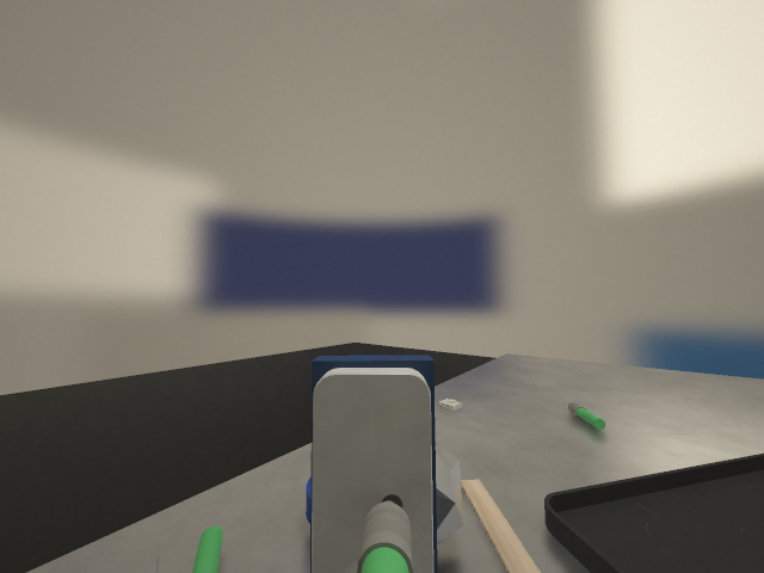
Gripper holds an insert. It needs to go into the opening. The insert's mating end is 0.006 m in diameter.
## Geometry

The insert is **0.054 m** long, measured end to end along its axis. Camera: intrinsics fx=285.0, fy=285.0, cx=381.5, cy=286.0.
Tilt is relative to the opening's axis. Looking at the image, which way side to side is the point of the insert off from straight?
Right

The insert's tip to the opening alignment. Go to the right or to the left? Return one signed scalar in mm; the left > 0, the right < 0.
-1.1

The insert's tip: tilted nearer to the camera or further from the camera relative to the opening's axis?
Further
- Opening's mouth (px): (392, 505)
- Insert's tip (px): (388, 510)
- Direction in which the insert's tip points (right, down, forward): [0.06, 0.14, 0.99]
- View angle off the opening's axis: 34°
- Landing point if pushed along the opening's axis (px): (388, 506)
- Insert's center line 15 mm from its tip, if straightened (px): (388, 553)
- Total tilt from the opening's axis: 5°
